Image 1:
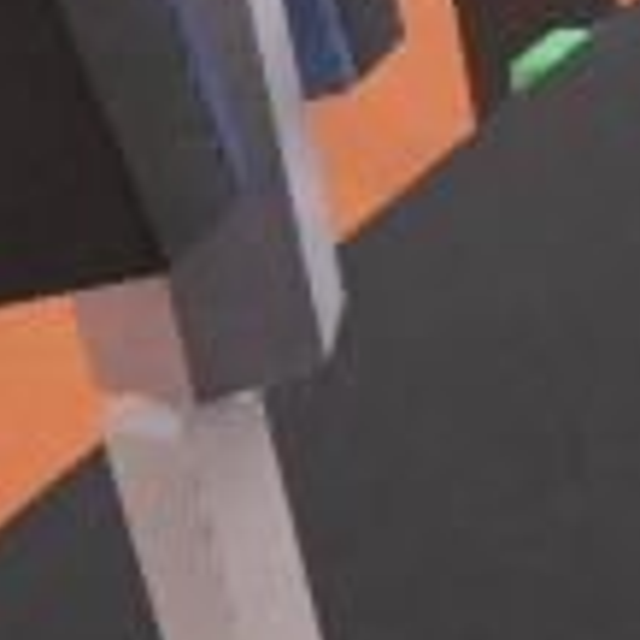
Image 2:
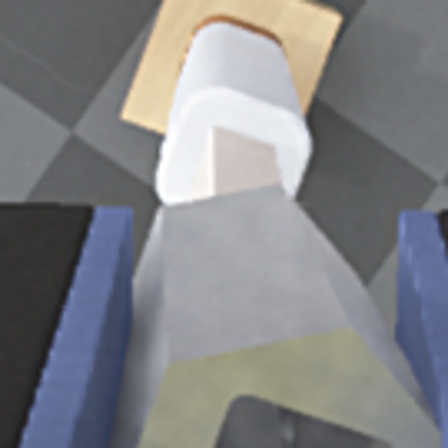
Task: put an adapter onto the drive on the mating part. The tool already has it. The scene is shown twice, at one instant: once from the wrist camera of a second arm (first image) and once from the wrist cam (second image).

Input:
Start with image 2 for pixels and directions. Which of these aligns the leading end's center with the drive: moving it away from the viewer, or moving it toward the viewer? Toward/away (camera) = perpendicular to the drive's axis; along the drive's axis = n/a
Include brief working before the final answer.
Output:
Image 2: leading end at (237, 295), drive at (238, 340)
Image 1: leading end at (222, 347), drive at (174, 391)
Let g be the gap along the axis, d the offset away from image 2's camera, and s the offset to the right in image 2
s ≈ 0.0 mm
In image 2 it looks -2.5 mm out along the axis: 0.29 g + 0.96 d = -2.5
In image 1 it looks 1.6 mm out along the axis: 0.92 g + 0.17 d - 0.34 s = 1.6
Solving: g = 2.4 mm, d = -3.3 mm
Answer: away

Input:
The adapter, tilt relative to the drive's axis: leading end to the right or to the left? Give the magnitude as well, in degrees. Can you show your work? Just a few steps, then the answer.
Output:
Leading end at (237, 295)
20 mm back along its center line: (262, 397)
If it were straight, that would be at (241, 412)
The difference has a component of 21.7 px to the right
At about 21.79 px/mm, that's 21.7 / 21.79 = 1.0 mm
Its rear end leans asin(1.0 / 20) = 3° that way, so its leading end points to the left
Answer: 3 degrees left

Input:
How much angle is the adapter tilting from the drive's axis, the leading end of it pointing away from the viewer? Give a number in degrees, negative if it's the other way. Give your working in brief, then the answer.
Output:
Leading end at (237, 295)
20 mm back along its center line: (262, 397)
If it were straight, that would be at (241, 412)
The difference has a component of 13.9 px toward the viewer
At about 21.46 px/mm, that's 13.9 / 21.46 = 0.6 mm
Its rear end leans asin(0.6 / 20) = 2° that way, so its leading end points away from the viewer
Answer: 2
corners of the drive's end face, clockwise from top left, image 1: (105, 406), (171, 364), (243, 375), (178, 419)
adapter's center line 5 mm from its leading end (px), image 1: (200, 257)
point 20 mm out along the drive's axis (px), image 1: (71, 8)
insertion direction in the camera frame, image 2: [-0.04, -0.05, 1.00]
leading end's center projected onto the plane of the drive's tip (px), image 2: (237, 285)
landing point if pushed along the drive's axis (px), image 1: (232, 387)
